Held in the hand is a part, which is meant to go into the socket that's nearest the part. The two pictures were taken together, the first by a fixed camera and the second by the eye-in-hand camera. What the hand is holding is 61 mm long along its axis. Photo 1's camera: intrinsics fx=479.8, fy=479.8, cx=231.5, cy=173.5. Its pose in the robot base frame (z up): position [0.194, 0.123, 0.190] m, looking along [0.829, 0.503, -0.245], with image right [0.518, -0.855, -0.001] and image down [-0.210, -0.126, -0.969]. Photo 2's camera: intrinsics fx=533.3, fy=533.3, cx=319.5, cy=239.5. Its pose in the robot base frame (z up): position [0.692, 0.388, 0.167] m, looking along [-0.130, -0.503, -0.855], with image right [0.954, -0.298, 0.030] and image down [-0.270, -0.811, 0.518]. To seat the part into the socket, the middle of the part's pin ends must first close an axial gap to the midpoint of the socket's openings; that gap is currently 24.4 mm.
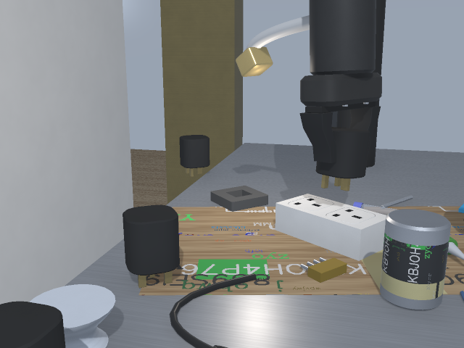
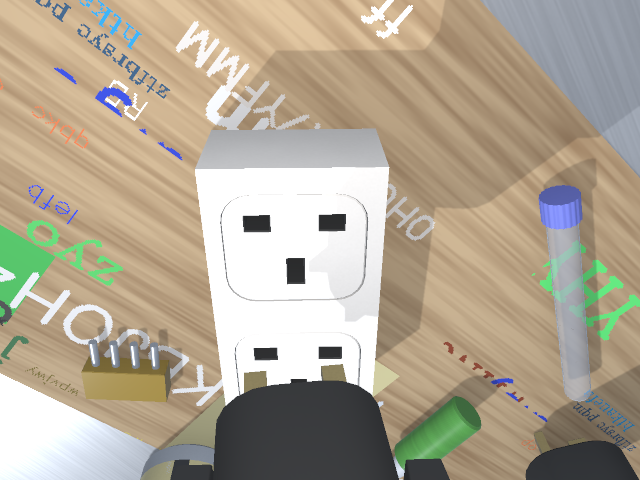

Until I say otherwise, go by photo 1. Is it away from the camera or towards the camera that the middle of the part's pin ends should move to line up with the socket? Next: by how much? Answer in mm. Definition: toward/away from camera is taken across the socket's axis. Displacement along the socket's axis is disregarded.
towards, 8.3 mm
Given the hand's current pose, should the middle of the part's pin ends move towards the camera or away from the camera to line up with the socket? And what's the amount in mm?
towards, 8.3 mm
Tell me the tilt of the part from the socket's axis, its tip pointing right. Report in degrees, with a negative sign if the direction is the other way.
-3
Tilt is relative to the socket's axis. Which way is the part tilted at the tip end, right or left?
Left
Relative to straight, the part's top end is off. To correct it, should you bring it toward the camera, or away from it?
toward
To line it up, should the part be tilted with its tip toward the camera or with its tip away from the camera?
Tilt it 5° with its tip away from the camera.
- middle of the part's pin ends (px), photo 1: (338, 188)
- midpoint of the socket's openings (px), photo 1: (350, 215)
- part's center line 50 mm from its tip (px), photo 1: (343, 139)
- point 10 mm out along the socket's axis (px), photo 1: (351, 205)
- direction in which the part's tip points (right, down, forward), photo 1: [-0.06, 0.98, 0.18]
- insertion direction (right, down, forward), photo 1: [0.00, 0.97, 0.25]
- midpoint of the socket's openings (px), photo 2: (298, 373)
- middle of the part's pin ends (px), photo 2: (294, 395)
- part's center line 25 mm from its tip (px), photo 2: (302, 469)
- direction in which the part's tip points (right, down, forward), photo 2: [-0.12, -0.51, 0.85]
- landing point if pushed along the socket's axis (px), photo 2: (295, 339)
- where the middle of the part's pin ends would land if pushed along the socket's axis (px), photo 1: (337, 211)
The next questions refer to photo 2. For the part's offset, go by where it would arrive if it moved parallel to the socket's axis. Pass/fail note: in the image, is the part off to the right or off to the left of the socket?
Off to the left
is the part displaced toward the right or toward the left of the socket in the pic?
toward the left
